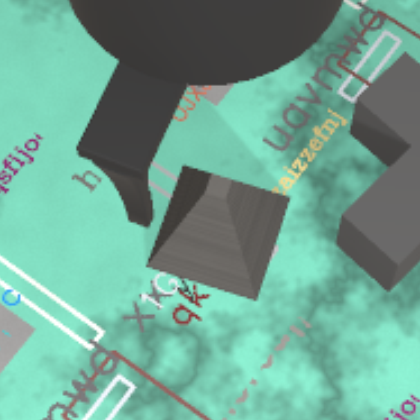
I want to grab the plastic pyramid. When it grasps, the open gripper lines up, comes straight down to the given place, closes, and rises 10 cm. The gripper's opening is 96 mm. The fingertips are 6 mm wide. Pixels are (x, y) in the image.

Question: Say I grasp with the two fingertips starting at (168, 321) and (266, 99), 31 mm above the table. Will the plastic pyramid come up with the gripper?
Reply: Yes
